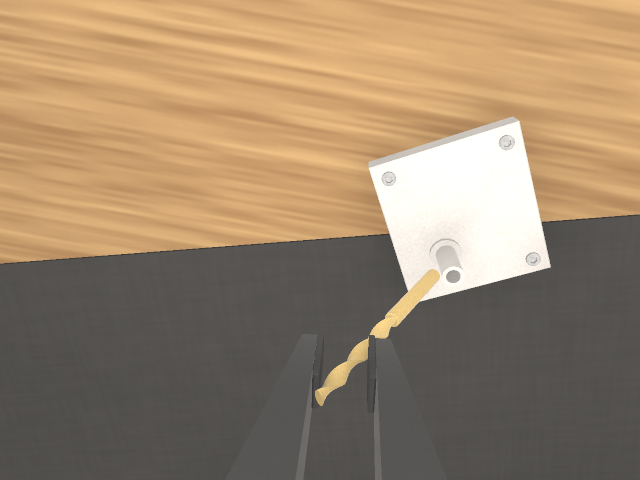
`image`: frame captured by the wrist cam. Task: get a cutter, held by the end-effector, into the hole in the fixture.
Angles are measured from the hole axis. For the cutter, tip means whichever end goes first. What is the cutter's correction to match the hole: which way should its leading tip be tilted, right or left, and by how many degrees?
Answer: Left, 29 degrees
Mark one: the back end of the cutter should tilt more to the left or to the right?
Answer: right
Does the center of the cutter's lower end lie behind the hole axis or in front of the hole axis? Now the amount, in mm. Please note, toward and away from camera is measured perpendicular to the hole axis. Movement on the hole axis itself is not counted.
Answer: In front, 3.0 mm
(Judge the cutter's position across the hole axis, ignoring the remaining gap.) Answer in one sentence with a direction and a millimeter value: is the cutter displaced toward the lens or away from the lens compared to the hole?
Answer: It is displaced 3.0 mm toward the lens.
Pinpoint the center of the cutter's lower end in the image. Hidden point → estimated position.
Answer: (434, 274)
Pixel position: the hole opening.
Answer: (453, 276)
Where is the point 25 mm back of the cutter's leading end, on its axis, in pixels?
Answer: (399, 311)
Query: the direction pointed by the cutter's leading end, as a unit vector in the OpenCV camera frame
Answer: [0.55, -0.38, 0.74]
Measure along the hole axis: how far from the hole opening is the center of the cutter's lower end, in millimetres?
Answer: 1.0 mm
